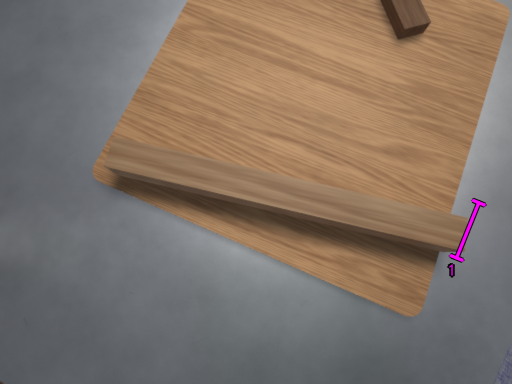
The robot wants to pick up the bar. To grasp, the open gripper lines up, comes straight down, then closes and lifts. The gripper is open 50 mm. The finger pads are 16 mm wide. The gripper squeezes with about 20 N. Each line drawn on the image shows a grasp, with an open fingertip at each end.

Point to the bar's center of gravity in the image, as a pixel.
(280, 194)
